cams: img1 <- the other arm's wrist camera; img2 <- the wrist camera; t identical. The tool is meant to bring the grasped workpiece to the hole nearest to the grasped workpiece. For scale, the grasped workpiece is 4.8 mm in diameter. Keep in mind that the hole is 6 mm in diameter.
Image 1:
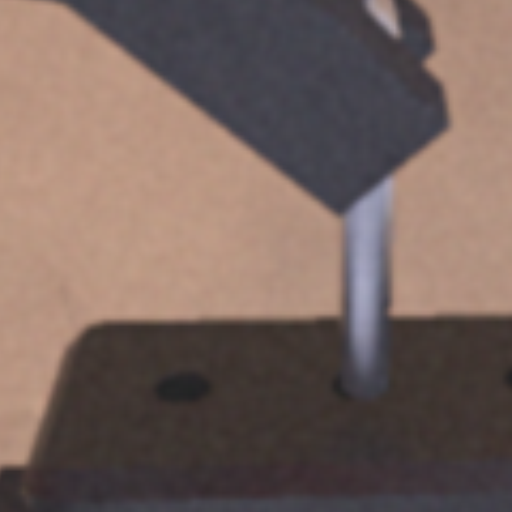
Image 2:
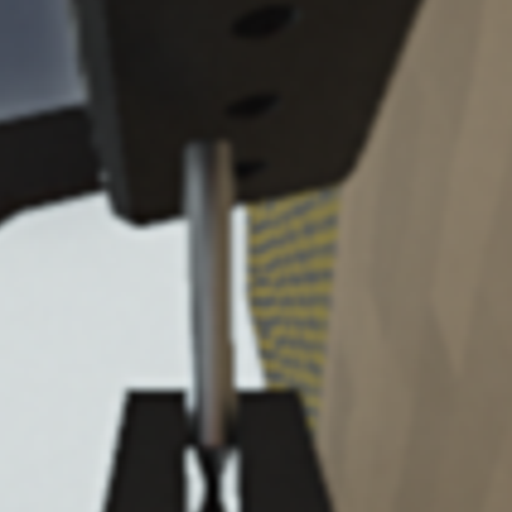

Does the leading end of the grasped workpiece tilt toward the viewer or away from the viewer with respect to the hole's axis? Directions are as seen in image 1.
away
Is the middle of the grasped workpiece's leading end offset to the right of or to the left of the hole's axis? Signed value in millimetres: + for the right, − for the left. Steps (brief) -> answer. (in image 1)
Leading end at (364, 385), hole at (359, 382)
Gap along the axis ≈ 3.0 mm
Pushed straight in, it lands at (364, 410)
Its miss has a component of 5.2 px to the right
Scale that way ≈ 9.61 px/mm
Offset = 5.2 / 9.61 = 0.5 mm
Final answer: 0.5
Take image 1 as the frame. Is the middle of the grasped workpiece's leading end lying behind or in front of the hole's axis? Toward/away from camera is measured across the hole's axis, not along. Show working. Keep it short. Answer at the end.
Image 1: leading end at (364, 385), hole at (359, 382)
Image 2: leading end at (209, 144), hole at (252, 107)
Let g be the gap along the axis, d the offset away from image 1's camera, and s the offset to the right in image 1
s ≈ 0.5 mm
In image 1 it looks -0.2 mm out along the axis: 0.85 g + 0.53 d = -0.2
In image 2 it looks -5.2 mm across the axis (right is positive): 0.98 d - 0.22 s = -5.2
Solving: g = 3.0 mm, d = -5.2 mm
Final answer: in front
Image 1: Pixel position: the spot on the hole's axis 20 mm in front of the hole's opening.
(361, 205)
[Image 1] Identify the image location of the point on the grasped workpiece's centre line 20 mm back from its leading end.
(366, 222)
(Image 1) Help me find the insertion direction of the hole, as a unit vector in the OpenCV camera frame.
[0.00, 0.83, 0.56]
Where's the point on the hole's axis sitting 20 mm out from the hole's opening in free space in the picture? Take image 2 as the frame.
(298, 285)
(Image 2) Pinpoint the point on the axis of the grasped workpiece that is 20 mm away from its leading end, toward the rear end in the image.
(211, 328)
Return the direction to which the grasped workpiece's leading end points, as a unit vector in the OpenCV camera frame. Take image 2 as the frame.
[0.00, -0.97, 0.25]
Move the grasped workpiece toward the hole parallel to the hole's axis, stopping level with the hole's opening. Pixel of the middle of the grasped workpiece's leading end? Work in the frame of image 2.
(203, 118)
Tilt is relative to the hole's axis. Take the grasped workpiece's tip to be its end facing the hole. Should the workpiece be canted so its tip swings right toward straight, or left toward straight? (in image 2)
Left
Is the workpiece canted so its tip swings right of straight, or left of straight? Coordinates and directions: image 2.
Right
